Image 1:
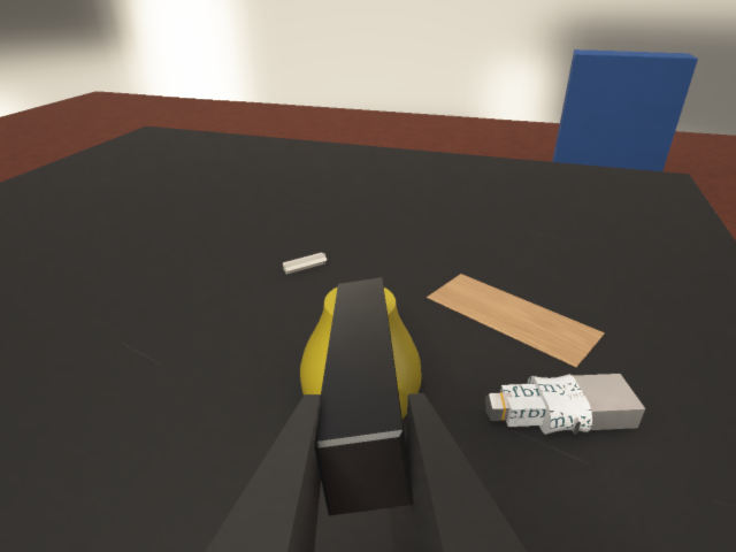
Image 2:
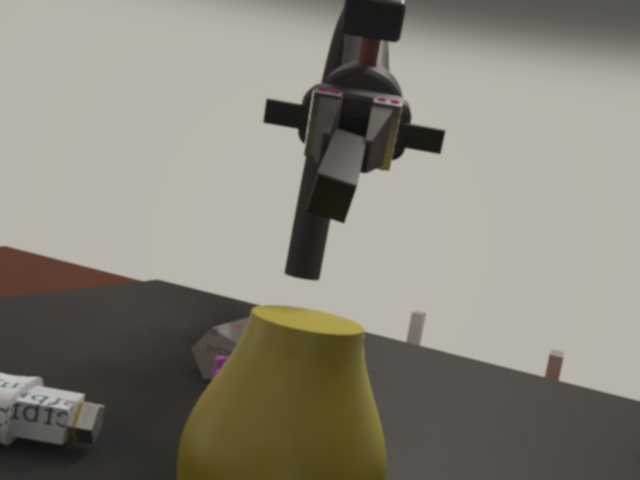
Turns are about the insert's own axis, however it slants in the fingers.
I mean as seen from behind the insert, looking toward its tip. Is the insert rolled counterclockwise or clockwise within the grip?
Counterclockwise
